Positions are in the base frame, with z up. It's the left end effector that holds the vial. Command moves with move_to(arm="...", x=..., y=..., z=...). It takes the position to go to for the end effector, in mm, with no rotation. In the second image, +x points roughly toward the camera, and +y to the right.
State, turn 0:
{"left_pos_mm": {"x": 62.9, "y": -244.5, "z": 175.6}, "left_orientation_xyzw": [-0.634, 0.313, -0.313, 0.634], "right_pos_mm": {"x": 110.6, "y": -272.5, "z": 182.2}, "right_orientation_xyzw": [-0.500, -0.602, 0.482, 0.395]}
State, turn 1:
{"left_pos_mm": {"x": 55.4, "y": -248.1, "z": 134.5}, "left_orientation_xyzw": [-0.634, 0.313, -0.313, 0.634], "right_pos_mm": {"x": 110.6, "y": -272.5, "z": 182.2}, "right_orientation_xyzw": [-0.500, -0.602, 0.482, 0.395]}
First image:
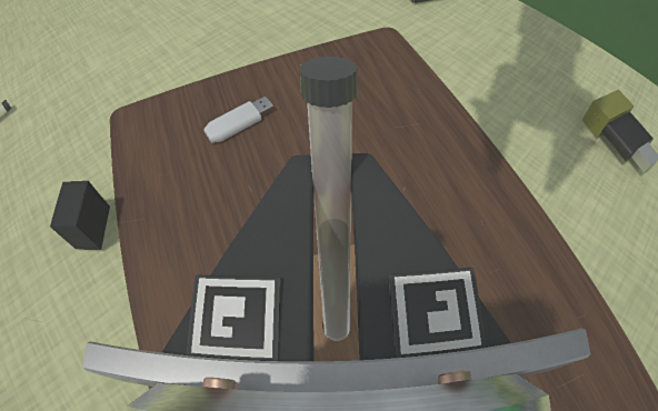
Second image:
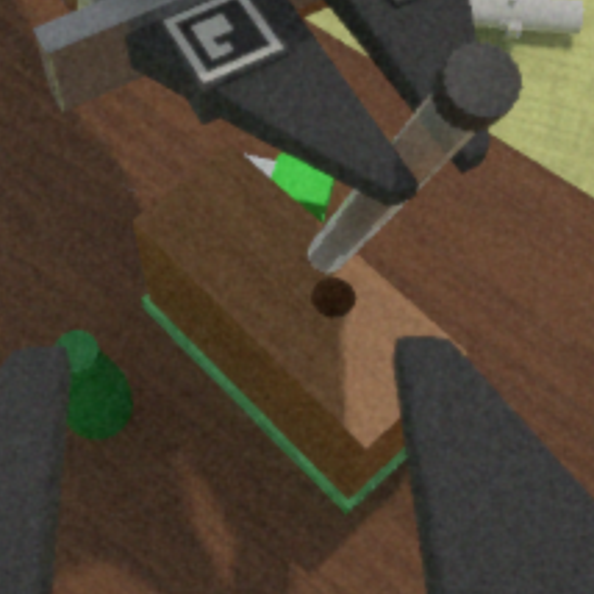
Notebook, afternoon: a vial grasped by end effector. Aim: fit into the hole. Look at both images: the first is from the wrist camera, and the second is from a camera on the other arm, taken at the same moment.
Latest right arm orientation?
[-0.500, -0.602, 0.482, 0.395]

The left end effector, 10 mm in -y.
move_to(arm="left", x=55.4, y=-258.1, z=134.5)
